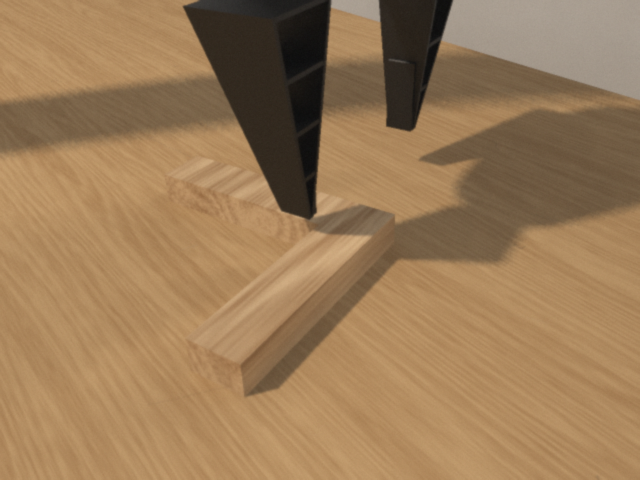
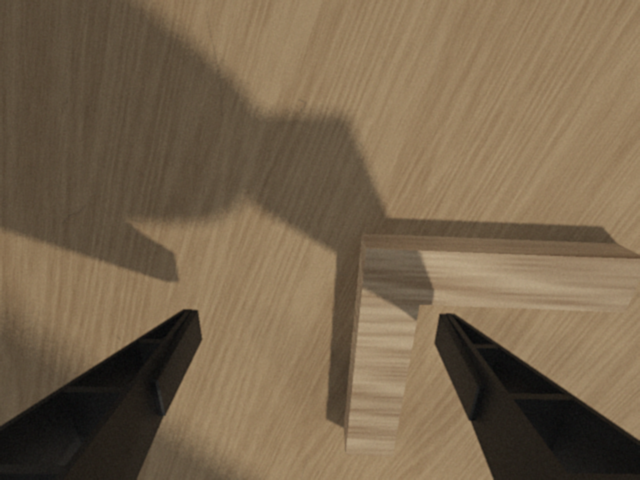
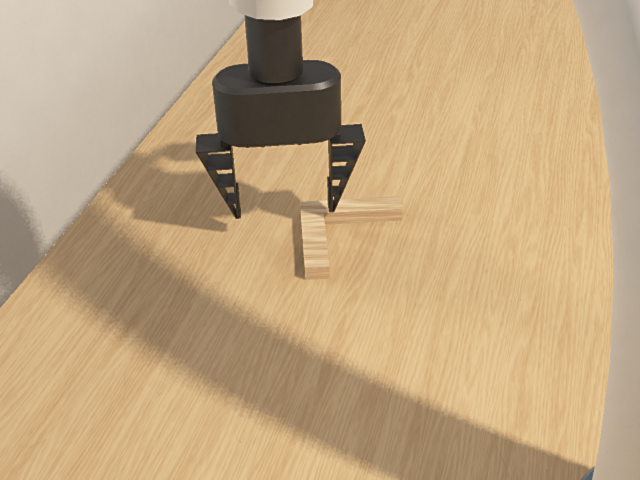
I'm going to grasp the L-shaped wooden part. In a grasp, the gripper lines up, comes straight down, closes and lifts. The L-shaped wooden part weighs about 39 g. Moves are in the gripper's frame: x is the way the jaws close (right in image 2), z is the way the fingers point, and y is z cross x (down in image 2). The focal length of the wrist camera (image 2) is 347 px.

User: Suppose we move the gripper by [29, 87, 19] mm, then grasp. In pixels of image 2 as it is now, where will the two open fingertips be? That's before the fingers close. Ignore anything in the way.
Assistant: [288, 440] and [456, 443]

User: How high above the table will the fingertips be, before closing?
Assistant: 4 mm

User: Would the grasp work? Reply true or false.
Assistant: true

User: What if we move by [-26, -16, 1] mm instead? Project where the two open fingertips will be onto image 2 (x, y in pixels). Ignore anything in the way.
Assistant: [124, 284] and [368, 288]

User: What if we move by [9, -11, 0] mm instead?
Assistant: [221, 298] and [465, 302]
